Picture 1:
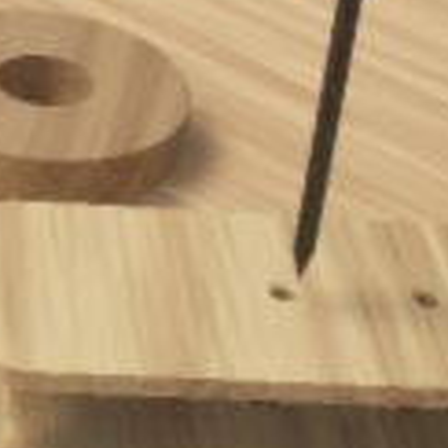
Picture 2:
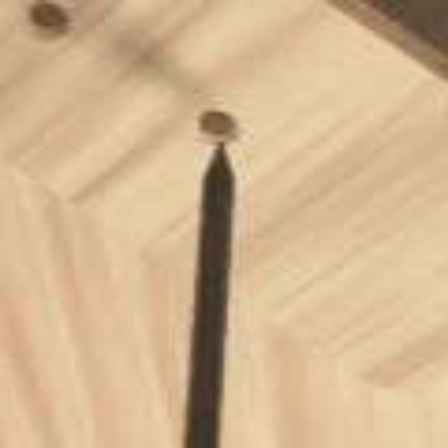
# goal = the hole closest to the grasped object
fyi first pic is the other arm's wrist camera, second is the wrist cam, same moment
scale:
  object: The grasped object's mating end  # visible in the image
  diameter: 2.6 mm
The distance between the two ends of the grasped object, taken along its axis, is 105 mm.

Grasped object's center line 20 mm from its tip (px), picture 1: (326, 125)
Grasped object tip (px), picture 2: (221, 143)
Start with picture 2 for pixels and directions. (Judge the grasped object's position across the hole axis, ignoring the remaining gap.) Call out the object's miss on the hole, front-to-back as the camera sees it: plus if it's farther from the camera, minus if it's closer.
-2.0 mm
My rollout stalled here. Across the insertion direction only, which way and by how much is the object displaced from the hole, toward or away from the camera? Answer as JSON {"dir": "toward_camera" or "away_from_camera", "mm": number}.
{"dir": "toward_camera", "mm": 2.0}
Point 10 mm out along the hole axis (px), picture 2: (202, 223)
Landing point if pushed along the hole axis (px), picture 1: (293, 301)
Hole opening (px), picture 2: (215, 128)
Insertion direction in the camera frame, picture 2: [0.15, -0.71, 0.69]
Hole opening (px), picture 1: (285, 291)
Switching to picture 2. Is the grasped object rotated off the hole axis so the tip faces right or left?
Left
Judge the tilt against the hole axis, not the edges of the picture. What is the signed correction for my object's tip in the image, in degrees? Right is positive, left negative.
3°
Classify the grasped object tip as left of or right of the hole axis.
Right
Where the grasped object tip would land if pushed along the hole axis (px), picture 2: (225, 112)
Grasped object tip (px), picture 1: (298, 277)
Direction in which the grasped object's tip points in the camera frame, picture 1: [-0.07, 0.78, 0.63]
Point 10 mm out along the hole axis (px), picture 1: (301, 217)
